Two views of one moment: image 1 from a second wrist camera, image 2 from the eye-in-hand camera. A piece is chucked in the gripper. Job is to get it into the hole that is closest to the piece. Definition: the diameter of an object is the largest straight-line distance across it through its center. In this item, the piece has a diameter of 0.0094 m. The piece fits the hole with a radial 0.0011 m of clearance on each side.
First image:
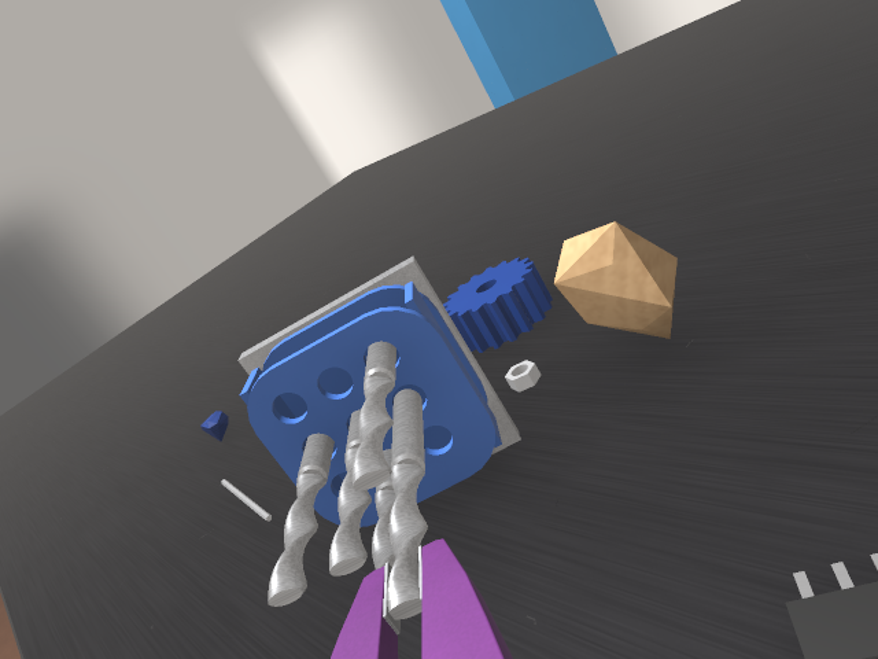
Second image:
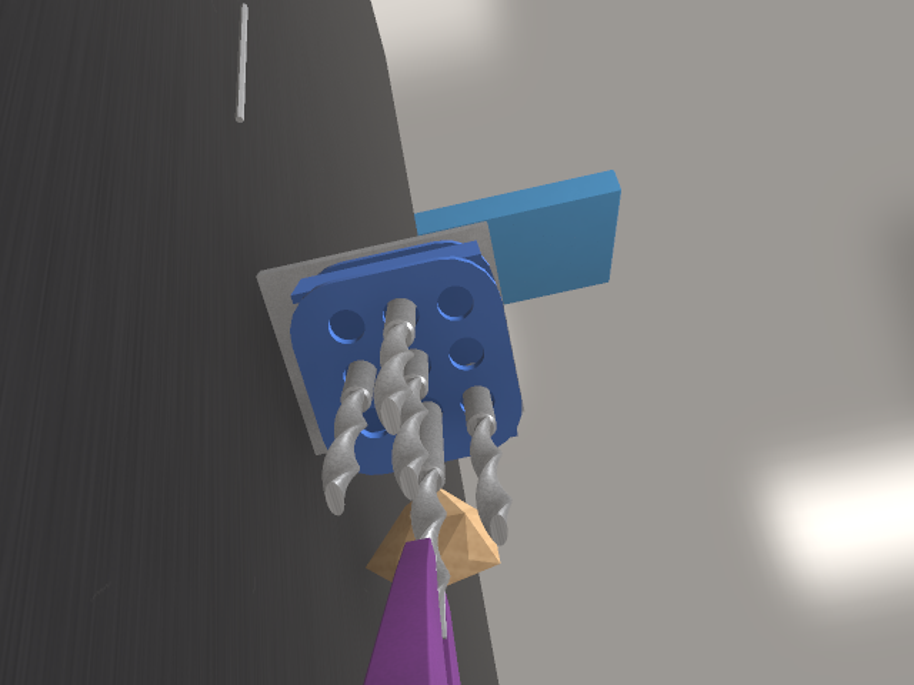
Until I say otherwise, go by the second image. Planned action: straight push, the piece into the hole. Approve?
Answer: Yes. It's lined up and straight, so slide it straight in.
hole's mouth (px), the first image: [409, 400]
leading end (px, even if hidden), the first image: [407, 400]
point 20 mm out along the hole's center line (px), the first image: [409, 430]
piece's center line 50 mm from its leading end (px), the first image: [408, 486]
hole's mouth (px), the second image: [425, 412]
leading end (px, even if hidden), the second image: [427, 412]
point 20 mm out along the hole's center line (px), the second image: [426, 441]
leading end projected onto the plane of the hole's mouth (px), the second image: [427, 411]
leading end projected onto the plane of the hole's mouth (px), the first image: [407, 399]
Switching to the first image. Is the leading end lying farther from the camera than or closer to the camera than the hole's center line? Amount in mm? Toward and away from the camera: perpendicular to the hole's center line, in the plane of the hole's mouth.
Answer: 0 mm
